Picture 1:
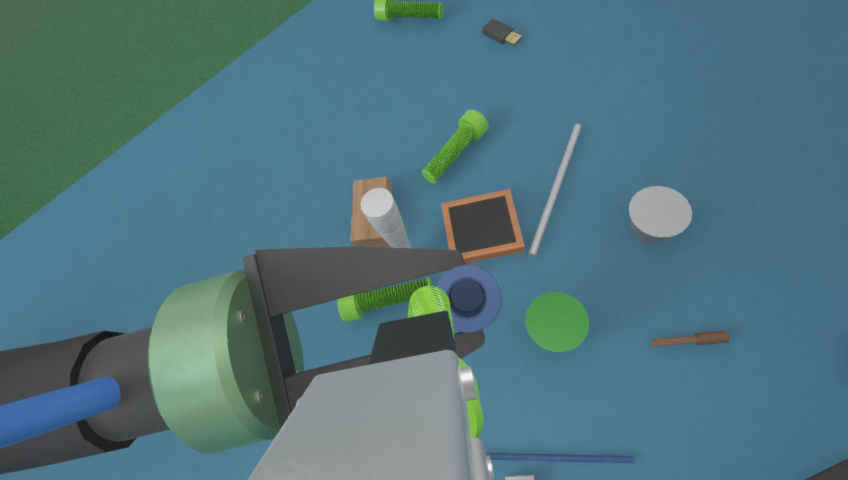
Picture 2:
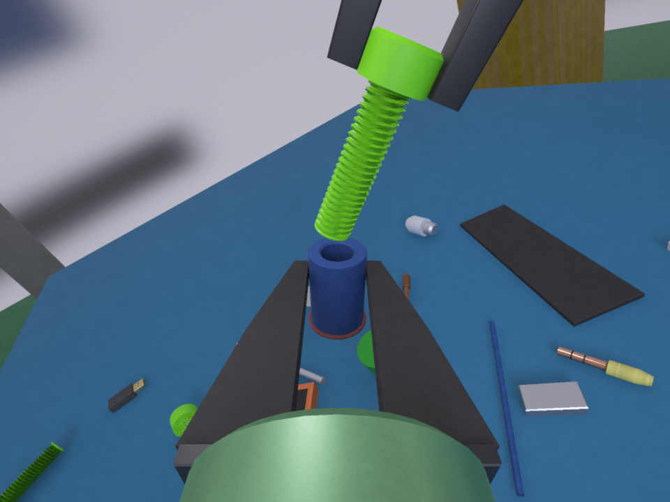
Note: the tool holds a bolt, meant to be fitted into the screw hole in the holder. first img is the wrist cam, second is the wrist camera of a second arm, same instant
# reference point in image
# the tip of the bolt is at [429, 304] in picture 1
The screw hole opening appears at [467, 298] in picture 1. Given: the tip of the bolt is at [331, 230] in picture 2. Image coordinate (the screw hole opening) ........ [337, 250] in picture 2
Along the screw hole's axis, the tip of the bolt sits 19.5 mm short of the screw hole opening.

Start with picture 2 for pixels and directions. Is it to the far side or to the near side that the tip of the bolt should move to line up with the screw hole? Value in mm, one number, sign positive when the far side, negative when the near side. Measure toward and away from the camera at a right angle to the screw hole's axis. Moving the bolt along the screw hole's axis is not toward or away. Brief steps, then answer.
Tip at [331, 230], screw hole at [337, 250]
Gap along the axis ≈ 19.5 mm
Pushed straight in, it lands at [332, 268]
Its miss has a component of 17.7 px to the near side
Scale that way ≈ 1.22 px/mm
Offset = 17.7 / 1.22 = 14.5 mm
Final answer: 14.5
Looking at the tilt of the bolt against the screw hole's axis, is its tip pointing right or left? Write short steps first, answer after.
Tip at [331, 230]
50 mm back along its center line: [379, 113]
If it were straight, that would be at [330, 103]
The difference has a component of 49.5 px right
At about 2.91 px/mm, that's 49.5 / 2.91 = 17.0 mm
Its rear end leans asin(17.0 / 50) = 20° that way, so its tip points left
Final answer: left
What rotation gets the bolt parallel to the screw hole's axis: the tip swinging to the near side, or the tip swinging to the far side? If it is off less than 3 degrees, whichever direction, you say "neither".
neither
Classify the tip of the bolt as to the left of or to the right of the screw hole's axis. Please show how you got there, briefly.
Tip at [331, 230], screw hole at [337, 250]
Gap along the axis ≈ 19.5 mm
Pushed straight in, it lands at [332, 268]
Its miss has a component of 5.5 px left
Scale that way ≈ 2.15 px/mm
Offset = 5.5 / 2.15 = 2.6 mm
Final answer: left
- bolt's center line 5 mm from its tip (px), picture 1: [429, 309]
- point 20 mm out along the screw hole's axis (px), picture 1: [467, 300]
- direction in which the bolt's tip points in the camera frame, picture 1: [0.01, -0.25, 0.97]
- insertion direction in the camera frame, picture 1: [0.09, 0.08, 0.99]
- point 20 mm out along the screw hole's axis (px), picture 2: [337, 213]
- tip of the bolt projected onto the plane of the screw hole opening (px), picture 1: [432, 301]
